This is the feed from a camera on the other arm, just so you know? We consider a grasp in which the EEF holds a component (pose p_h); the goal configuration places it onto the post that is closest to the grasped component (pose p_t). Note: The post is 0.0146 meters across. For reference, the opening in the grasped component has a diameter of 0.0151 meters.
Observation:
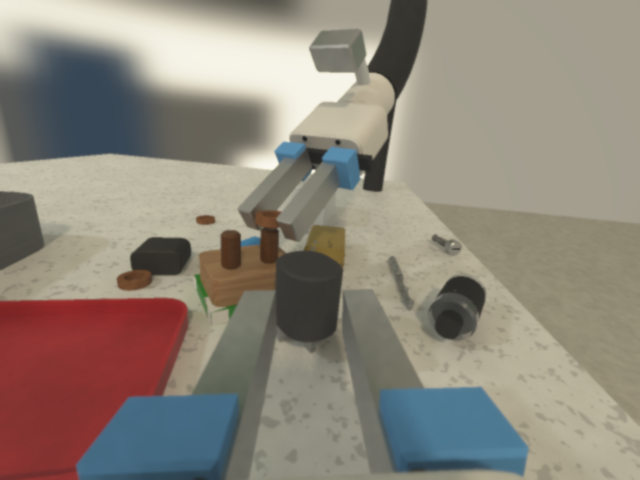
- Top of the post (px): (269, 228)
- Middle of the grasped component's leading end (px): (271, 223)
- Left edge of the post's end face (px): (263, 228)
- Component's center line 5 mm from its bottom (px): (271, 216)
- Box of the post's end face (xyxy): [263, 226, 276, 230]
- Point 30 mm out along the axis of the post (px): (270, 190)
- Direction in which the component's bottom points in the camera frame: [-0.08, 0.94, 0.33]
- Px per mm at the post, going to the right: 1.3
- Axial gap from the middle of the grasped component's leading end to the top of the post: 4.6 mm
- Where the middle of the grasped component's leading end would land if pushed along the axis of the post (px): (271, 228)
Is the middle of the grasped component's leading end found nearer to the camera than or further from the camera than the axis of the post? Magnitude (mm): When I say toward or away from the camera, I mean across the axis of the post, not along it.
Unclear from this view: probably between 4.0 mm nearer and 7.0 mm further. A closer look or another angle would help.
